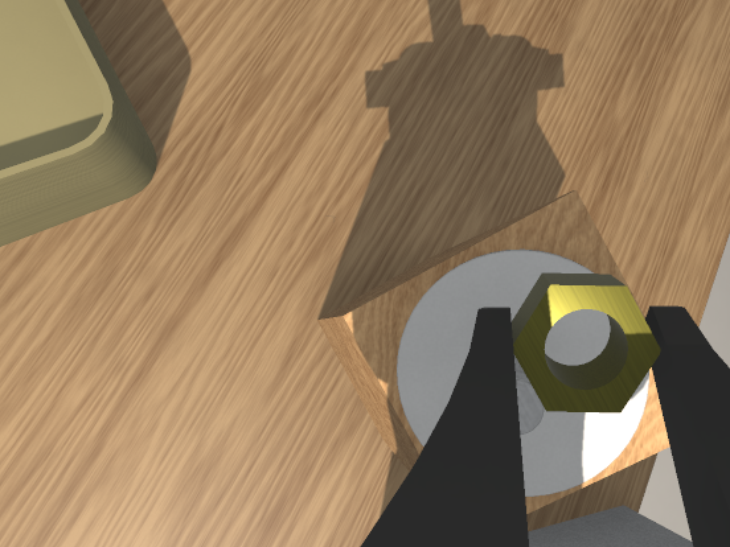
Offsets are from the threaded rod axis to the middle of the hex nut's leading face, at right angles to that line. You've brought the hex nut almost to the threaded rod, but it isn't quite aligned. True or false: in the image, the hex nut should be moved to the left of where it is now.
True

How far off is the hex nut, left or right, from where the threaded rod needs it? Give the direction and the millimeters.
10 mm right

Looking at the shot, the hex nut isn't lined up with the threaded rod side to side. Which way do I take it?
Left

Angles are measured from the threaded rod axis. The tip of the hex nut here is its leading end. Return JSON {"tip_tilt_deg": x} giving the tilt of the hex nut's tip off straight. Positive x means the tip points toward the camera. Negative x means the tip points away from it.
{"tip_tilt_deg": 3}

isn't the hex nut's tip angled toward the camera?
yes

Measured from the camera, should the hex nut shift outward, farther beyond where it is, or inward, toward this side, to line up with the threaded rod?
Outward

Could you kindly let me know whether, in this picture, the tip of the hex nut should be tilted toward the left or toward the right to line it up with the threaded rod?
The tip should be tilted toward the right.

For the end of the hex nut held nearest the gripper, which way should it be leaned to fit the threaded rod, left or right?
left
